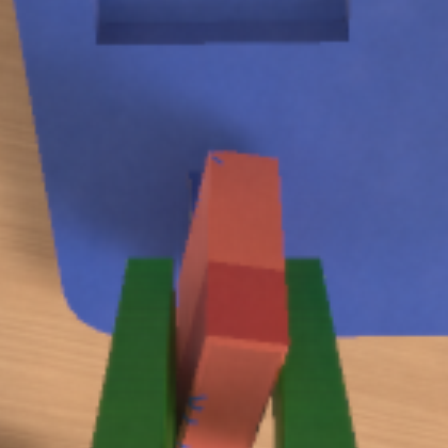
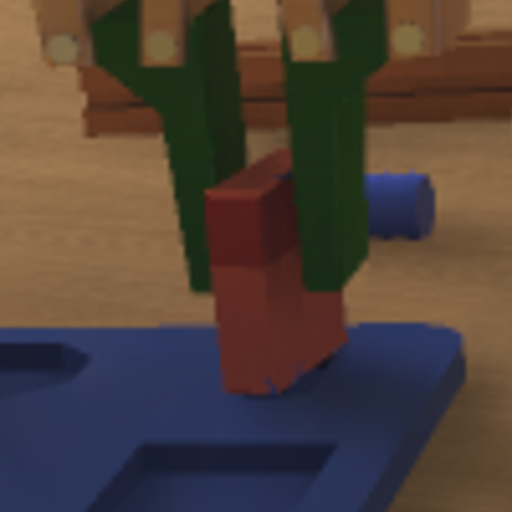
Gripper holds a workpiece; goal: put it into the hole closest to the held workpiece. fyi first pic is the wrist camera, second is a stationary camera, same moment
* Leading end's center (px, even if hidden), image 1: (225, 220)
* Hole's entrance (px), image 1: (226, 240)
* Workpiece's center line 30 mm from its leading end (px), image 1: (225, 407)
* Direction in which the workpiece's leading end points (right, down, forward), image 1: [0.00, -0.65, 0.76]
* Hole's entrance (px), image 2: (296, 367)
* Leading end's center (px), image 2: (287, 369)
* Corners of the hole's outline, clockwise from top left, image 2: (285, 340), (346, 339), (306, 395), (242, 395)
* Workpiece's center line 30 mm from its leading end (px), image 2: (267, 176)
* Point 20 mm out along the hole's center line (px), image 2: (283, 240)
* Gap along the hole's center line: 1 mm
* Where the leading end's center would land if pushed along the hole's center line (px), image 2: (287, 378)
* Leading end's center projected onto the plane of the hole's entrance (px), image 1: (225, 213)
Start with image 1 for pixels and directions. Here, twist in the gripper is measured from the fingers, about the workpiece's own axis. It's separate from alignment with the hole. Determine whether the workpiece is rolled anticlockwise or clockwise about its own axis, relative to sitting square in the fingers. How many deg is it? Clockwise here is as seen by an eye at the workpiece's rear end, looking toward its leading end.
Clockwise, 11°
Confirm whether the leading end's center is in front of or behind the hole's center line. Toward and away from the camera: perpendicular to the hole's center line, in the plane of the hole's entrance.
In front
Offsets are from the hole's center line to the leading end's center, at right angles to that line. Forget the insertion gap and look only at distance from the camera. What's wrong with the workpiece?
Too close to the camera.
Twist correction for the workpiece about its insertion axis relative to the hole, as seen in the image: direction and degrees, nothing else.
counterclockwise 12°
